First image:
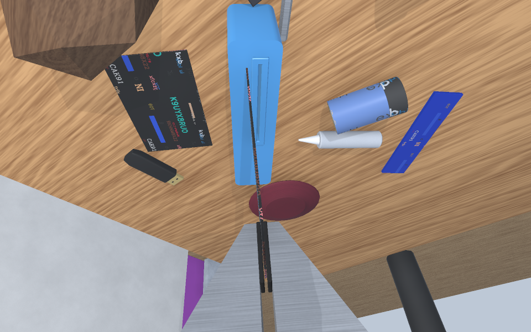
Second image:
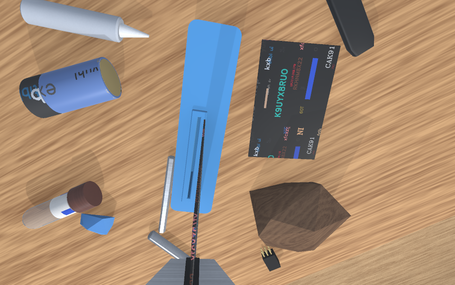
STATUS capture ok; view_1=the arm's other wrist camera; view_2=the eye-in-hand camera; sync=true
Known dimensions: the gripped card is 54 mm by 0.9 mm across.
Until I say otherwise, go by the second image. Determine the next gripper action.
Roll the gripped card 4 degrees clockwise, as seen from its back end. Shift the gripped card 5.2 mm left. Then push it straight in.
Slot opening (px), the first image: (259, 107)
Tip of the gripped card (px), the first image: (250, 109)
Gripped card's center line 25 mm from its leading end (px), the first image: (253, 141)
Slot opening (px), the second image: (193, 160)
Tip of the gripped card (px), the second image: (201, 162)
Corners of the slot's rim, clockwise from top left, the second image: (197, 118), (200, 119), (189, 197), (187, 196)
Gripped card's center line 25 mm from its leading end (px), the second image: (199, 185)
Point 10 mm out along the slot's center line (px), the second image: (192, 168)
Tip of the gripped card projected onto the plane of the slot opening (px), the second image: (201, 161)
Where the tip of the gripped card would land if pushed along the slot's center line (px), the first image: (250, 108)
